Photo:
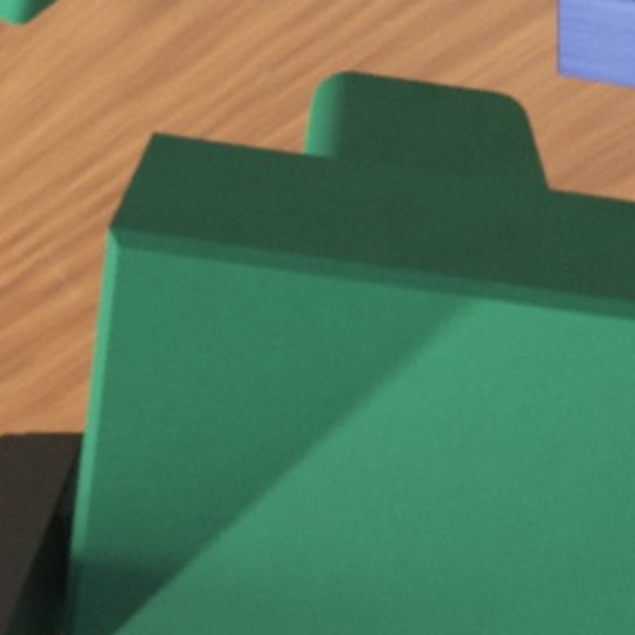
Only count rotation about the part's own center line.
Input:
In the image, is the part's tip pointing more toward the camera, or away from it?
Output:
Away

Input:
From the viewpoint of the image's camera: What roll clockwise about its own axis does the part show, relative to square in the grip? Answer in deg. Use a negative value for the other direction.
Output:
9
